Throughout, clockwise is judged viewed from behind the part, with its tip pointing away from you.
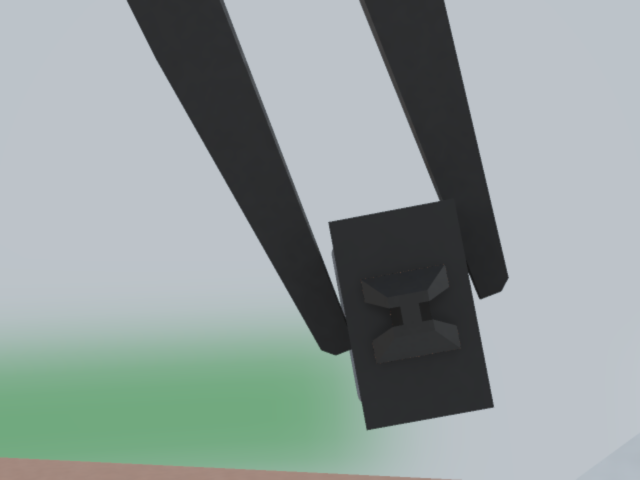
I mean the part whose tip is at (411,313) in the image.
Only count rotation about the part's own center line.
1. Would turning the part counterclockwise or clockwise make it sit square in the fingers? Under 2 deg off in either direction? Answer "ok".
Clockwise
